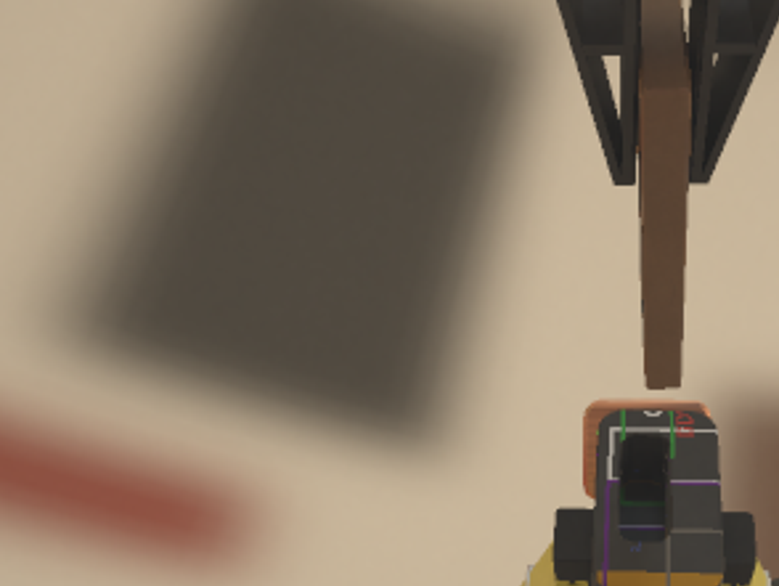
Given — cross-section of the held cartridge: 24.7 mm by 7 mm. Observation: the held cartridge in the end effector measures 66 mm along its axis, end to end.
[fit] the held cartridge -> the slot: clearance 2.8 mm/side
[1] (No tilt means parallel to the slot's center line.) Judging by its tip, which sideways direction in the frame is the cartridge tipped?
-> Right
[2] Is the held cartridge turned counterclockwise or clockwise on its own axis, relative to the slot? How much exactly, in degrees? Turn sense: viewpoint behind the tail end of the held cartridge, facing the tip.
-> 2° counterclockwise
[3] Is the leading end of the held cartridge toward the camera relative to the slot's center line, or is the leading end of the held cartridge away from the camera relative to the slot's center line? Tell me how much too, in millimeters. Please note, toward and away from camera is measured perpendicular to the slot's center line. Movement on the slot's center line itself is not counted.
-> 2.7 mm away
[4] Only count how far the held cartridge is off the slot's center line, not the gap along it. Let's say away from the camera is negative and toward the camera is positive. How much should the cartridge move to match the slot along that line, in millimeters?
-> +2.7 mm
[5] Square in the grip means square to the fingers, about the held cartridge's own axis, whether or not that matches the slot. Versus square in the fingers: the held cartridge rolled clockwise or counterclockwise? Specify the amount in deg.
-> 0°
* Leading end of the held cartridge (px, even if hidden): (660, 341)
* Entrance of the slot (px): (644, 485)
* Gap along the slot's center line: 51.9 mm
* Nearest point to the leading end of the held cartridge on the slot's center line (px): (652, 351)
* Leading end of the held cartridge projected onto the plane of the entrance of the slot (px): (651, 476)
